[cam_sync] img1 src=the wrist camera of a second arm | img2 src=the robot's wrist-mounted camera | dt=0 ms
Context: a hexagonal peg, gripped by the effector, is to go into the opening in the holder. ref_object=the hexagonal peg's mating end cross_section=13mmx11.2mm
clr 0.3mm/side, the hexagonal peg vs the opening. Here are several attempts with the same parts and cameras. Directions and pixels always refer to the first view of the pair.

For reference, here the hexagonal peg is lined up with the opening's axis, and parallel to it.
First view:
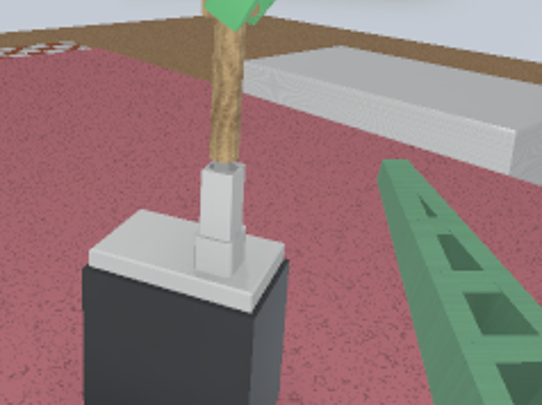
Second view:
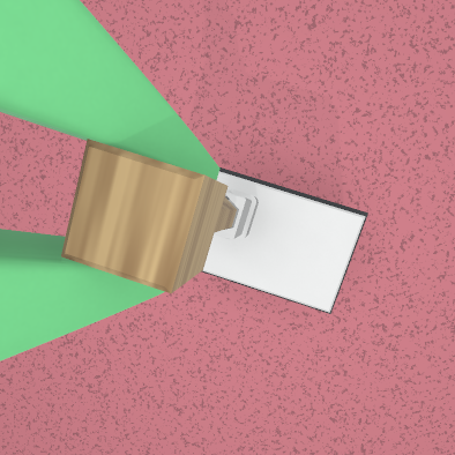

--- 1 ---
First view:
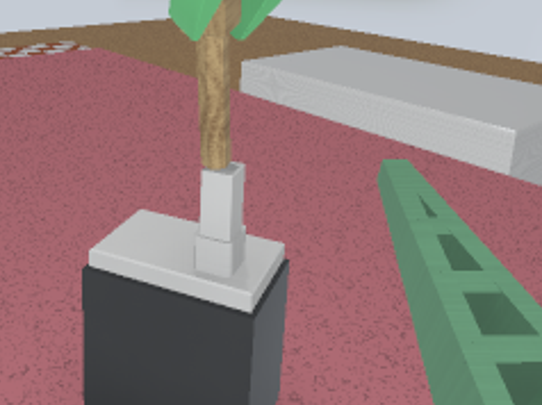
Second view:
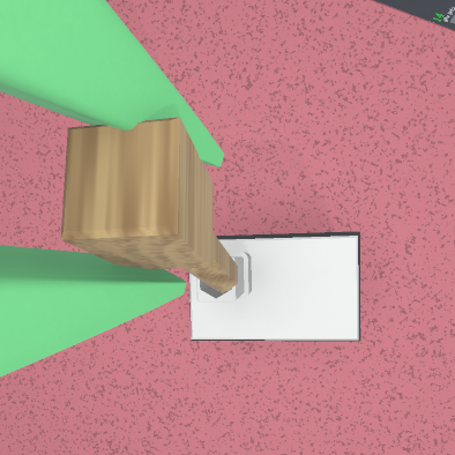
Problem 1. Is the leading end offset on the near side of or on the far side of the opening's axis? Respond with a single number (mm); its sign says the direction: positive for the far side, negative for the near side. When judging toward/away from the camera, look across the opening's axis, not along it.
-0.5

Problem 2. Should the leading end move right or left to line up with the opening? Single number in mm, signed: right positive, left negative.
3.4
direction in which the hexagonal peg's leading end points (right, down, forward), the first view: [0.04, 0.90, 0.43]
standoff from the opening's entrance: 2.2 mm

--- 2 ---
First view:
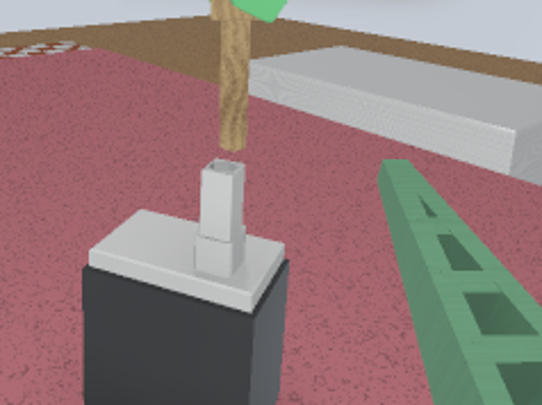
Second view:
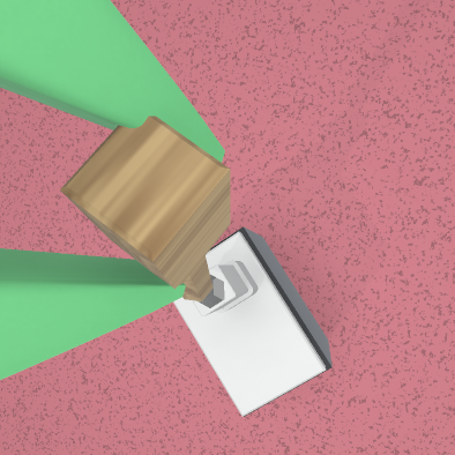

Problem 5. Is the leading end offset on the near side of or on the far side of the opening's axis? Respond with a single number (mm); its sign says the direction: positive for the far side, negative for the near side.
-0.9

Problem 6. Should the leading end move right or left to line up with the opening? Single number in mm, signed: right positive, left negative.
-3.3
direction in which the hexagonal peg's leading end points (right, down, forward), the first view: [0.02, 0.85, 0.52]
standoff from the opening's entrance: 11.6 mm

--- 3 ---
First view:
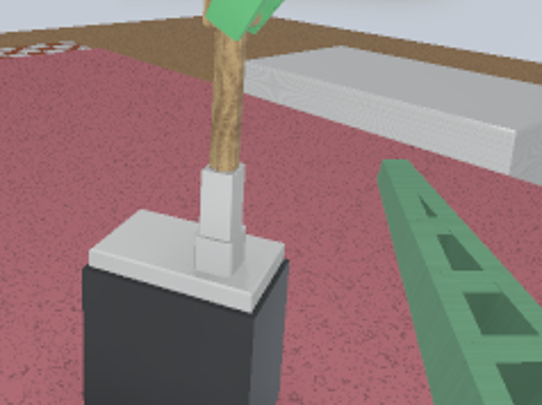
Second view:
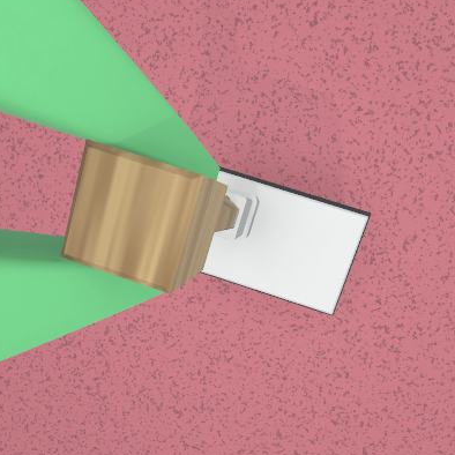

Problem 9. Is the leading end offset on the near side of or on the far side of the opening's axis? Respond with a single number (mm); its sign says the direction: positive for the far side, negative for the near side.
-0.2

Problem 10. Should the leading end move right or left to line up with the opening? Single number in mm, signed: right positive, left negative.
-0.2
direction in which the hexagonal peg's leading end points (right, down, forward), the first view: [-0.04, 0.97, 0.24]
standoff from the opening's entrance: 0.2 mm

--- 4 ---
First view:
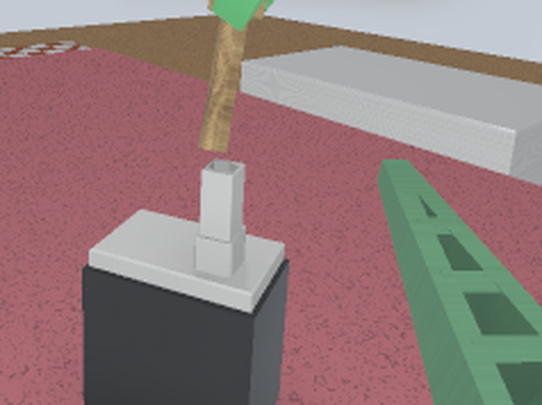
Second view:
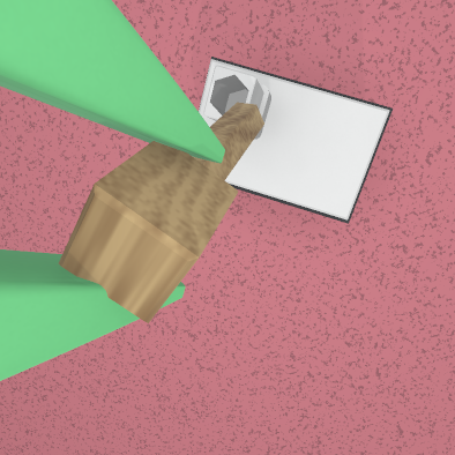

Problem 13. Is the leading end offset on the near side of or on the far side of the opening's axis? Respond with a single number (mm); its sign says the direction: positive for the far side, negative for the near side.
8.8

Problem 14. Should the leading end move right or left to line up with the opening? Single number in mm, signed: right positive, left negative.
5.4
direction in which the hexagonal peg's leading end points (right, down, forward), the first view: [-0.17, 0.98, -0.06]
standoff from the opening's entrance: 4.1 mm
